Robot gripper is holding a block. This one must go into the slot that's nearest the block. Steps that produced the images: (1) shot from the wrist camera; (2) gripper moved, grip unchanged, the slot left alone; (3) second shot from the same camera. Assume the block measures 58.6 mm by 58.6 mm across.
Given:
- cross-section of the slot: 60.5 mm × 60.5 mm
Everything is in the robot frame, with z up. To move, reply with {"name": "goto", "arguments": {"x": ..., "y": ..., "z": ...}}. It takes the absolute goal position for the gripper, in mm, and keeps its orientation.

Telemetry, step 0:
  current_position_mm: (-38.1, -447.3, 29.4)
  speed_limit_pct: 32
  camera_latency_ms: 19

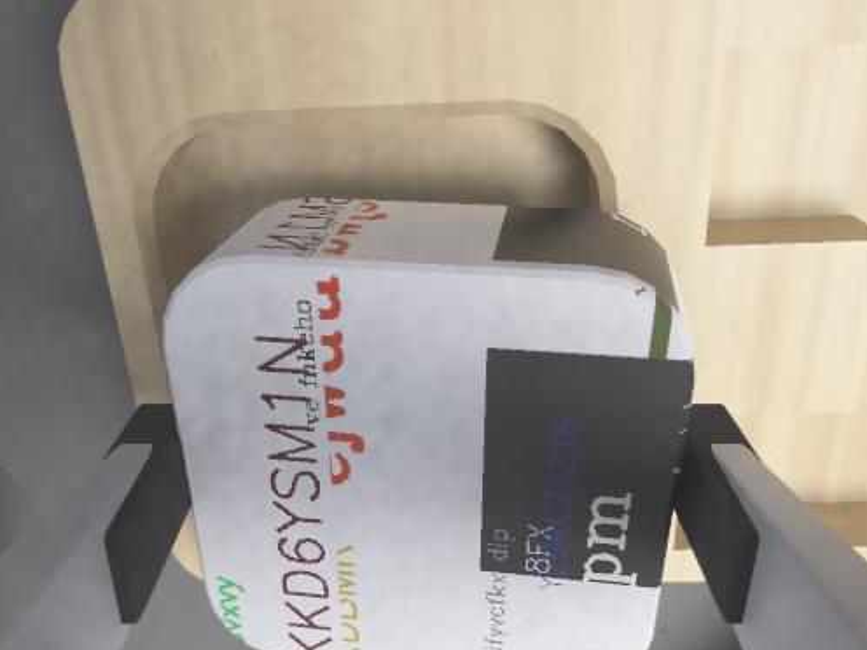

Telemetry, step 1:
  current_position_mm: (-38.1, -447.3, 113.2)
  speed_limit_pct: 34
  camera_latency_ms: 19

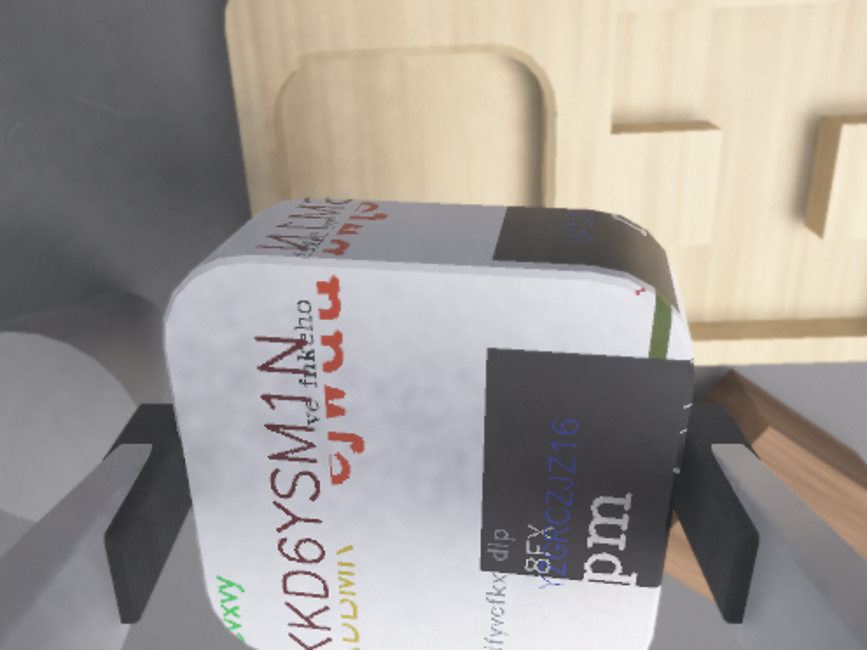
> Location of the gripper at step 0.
(-38.1, -447.3, 29.4)

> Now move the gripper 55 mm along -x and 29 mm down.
{"name": "goto", "arguments": {"x": -93.1, "y": -447.3, "z": 84.2}}
